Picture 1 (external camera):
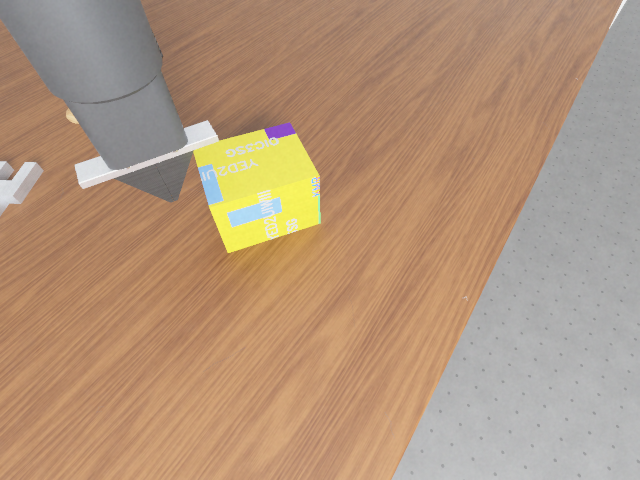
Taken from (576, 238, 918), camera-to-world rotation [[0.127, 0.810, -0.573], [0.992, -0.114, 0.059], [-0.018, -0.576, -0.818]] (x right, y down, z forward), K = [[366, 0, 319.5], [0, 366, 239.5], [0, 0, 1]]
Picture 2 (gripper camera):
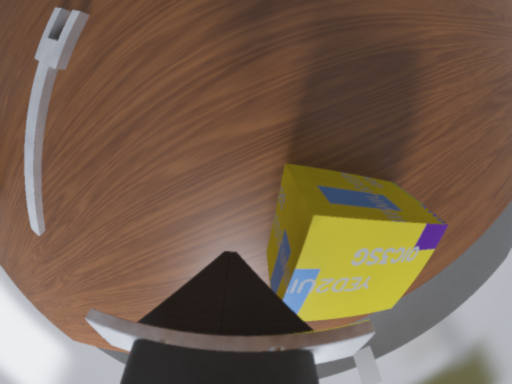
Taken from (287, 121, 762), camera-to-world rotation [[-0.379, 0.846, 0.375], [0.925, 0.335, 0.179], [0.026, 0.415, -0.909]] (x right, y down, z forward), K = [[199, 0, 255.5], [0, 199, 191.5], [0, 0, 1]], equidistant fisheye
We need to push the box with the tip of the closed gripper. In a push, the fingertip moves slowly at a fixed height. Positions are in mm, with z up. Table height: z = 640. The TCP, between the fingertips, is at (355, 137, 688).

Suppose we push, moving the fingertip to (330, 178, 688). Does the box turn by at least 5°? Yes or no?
Yes

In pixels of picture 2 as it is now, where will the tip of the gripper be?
(324, 239)
